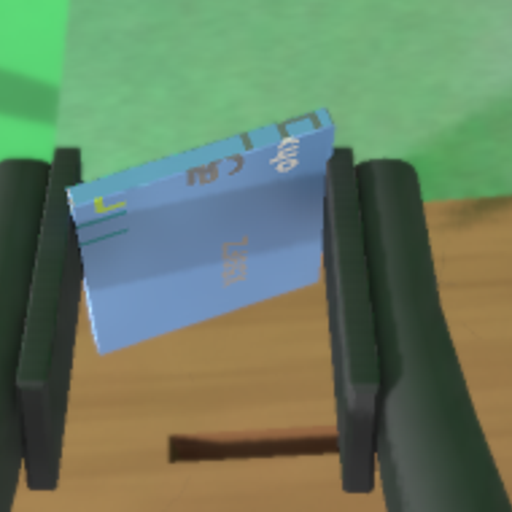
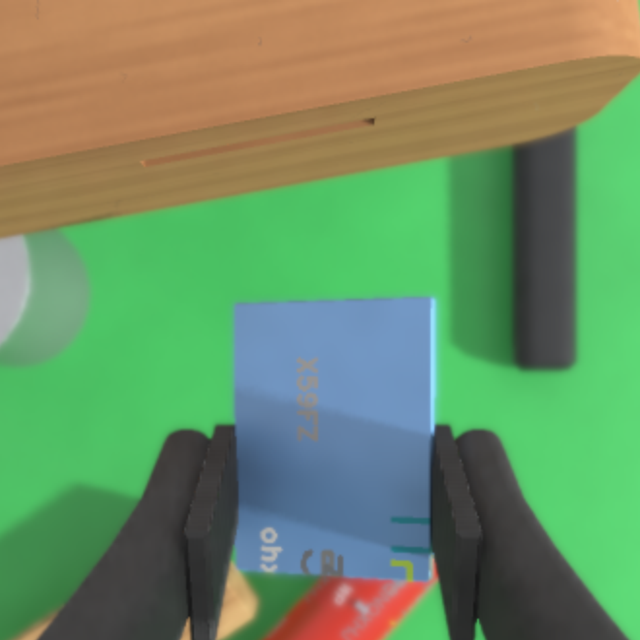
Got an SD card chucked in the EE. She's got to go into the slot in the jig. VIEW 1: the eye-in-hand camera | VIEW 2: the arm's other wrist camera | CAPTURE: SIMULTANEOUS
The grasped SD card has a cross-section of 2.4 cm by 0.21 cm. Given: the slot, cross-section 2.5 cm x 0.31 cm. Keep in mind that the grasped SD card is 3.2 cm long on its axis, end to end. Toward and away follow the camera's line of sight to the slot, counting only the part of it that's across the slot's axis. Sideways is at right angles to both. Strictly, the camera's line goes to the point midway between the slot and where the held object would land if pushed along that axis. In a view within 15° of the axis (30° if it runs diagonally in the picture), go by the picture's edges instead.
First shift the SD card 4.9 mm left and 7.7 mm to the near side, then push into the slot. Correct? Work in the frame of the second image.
Not yet. Tilt the SD card's rear end 10 degrees right, pivoting on its leading end. Turn it 20 degrees clockwise, as seen from its rear end. Then make that move, and guide it straight in.
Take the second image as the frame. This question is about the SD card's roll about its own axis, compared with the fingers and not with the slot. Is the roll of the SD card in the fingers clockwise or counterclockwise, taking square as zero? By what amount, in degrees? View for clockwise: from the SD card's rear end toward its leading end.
counterclockwise, 20 degrees
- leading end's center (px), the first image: (207, 309)
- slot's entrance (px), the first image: (280, 442)
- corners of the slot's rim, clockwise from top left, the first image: (168, 434), (394, 421), (396, 450), (167, 463)
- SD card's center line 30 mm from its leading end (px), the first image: (203, 166)
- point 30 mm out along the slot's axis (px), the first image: (231, 324)
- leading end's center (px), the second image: (331, 300)
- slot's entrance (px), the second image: (258, 142)
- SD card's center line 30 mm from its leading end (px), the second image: (331, 558)
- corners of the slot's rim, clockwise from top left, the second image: (139, 161), (375, 117), (373, 124), (145, 167)
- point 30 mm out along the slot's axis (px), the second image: (309, 421)
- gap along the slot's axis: 17.1 mm
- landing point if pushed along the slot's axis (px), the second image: (305, 150)
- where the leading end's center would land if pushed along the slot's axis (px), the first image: (236, 375)
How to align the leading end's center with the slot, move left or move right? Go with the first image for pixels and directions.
right
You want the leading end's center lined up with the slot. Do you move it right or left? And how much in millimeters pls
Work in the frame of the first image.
right, 1.6 mm
